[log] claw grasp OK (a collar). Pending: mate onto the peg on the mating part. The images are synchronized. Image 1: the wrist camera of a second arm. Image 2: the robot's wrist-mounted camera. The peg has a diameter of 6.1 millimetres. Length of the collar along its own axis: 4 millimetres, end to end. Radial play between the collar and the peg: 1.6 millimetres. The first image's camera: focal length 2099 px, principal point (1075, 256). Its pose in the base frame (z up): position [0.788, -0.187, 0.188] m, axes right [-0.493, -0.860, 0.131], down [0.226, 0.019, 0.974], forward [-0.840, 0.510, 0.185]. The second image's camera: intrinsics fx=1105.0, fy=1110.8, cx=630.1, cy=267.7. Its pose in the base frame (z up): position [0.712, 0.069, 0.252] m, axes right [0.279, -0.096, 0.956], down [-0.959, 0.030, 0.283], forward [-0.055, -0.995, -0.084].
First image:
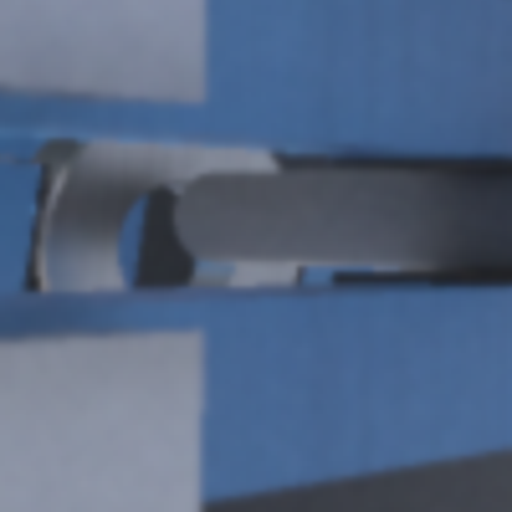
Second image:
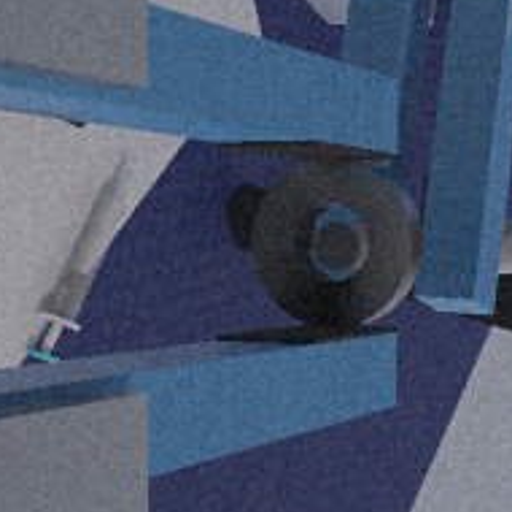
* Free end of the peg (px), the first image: (214, 217)
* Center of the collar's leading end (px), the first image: (179, 251)
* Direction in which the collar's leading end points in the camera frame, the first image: [0.86, 0.05, -0.50]
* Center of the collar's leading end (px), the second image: (345, 242)
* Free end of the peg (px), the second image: (335, 246)
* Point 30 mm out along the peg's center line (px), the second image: (214, 246)
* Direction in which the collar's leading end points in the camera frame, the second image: [0.17, -0.02, 0.99]
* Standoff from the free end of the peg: 2.7 mm
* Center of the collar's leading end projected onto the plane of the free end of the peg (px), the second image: (353, 242)
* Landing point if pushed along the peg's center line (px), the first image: (206, 252)
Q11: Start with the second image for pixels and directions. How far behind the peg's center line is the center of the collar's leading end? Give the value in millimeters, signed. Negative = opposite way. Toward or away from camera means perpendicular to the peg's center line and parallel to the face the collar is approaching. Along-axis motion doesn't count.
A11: -2.4
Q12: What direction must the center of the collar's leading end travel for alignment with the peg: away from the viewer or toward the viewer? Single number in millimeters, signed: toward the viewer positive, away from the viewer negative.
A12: -2.4
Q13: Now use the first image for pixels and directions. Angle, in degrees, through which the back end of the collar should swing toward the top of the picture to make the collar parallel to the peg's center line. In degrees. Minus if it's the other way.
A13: -2
